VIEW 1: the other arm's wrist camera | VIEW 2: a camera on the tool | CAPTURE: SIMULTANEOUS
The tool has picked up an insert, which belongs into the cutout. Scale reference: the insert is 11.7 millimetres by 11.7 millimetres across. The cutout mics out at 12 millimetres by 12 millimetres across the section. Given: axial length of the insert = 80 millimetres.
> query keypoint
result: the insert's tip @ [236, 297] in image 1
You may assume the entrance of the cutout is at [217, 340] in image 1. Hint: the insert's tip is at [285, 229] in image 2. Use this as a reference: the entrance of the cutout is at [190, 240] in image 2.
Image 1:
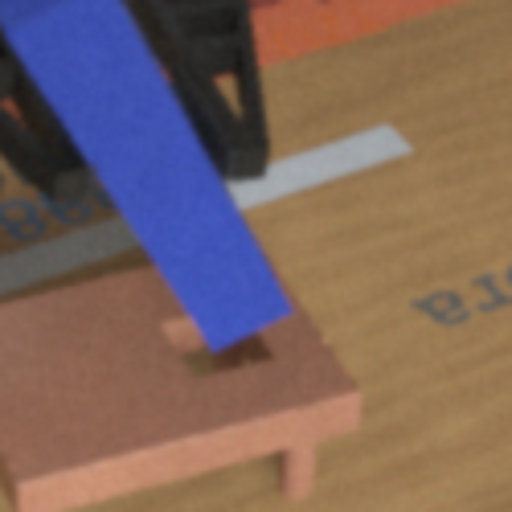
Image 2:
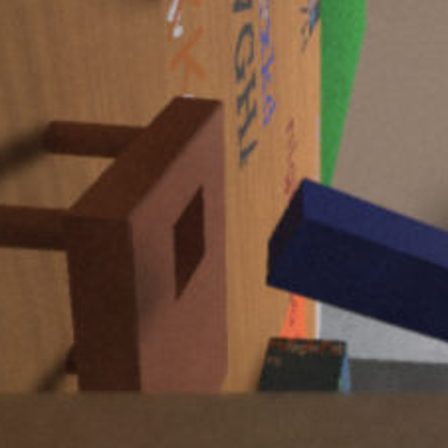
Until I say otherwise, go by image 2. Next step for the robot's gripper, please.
Tilt the insert's back end 15° up in the image and 24° towards the camera, pivoting on its tip. Roll it 4° counterclockwise, as seen from its back end. Move the insert 2.5 mm down in the image and 3.5 mm towards the camera. Then slide it straight in.

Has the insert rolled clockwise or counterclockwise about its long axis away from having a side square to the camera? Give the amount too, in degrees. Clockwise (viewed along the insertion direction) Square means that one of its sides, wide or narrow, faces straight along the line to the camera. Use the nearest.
Counterclockwise, 28°
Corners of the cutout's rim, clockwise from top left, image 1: [161, 323], [239, 303], [274, 357], [194, 379]
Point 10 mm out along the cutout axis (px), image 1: [221, 288]
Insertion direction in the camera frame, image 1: [0.08, 0.69, 0.72]
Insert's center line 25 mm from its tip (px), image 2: [436, 282]
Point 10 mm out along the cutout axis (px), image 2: [264, 245]
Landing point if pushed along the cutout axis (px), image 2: [200, 223]
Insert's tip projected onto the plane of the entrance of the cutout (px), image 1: [231, 360]

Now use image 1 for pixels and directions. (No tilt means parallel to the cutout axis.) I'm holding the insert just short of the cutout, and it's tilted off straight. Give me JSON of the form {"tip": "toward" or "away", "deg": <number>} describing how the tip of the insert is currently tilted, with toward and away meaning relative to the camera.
{"tip": "away", "deg": 22}

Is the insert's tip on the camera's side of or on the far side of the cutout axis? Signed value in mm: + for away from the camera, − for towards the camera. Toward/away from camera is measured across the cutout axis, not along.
-3.8

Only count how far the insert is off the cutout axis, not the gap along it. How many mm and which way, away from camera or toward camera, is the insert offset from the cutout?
3.8 mm toward the camera.
